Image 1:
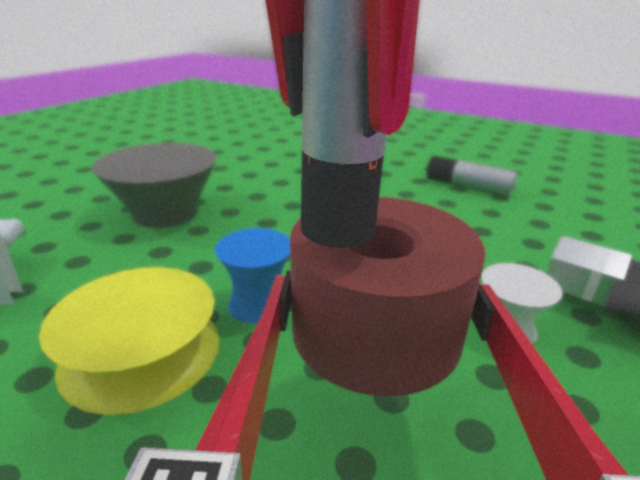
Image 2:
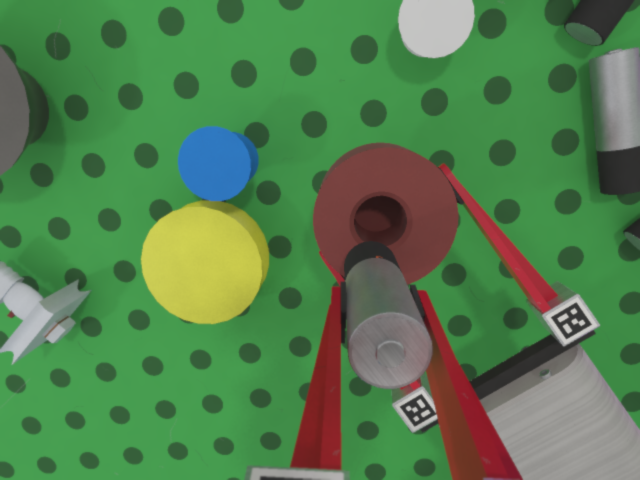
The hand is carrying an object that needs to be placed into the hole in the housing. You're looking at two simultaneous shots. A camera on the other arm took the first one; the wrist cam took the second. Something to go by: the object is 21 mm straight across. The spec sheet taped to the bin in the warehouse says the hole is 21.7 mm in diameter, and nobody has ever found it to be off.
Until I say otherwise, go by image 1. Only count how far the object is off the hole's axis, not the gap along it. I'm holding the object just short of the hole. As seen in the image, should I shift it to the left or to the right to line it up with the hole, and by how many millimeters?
To the right, 12.4 mm

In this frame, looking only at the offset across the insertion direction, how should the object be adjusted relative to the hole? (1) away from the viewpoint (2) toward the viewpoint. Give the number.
1
